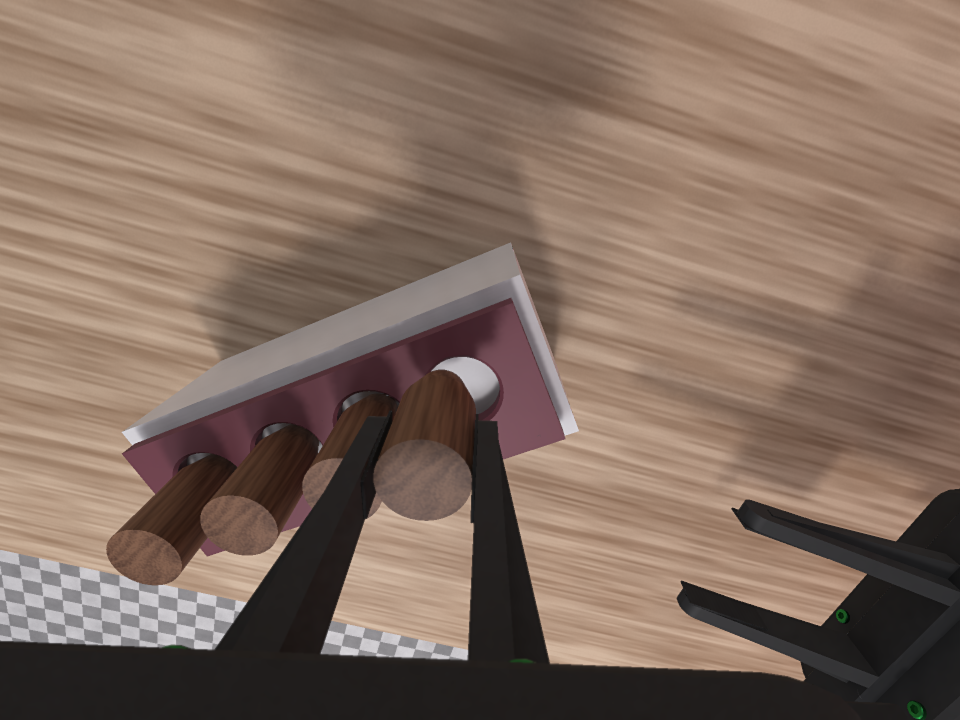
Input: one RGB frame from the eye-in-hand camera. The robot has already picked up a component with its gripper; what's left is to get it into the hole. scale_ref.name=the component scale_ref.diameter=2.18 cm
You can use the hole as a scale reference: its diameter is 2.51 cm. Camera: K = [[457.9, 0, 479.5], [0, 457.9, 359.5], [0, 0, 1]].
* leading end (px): (442, 391)
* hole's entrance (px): (462, 393)
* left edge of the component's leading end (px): (418, 387)
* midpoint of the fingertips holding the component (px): (434, 428)
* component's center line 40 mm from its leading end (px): (425, 469)
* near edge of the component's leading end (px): (445, 369)
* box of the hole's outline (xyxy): [424, 358, 500, 426]
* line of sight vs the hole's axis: 27°
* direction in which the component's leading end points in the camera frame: [0.02, -0.38, 0.92]
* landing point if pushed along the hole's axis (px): (444, 379)
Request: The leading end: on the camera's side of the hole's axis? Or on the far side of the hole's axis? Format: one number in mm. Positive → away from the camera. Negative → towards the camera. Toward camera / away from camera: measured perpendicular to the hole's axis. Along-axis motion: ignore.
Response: -4
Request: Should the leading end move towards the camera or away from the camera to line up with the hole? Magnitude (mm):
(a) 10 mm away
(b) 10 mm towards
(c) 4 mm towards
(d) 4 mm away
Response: d
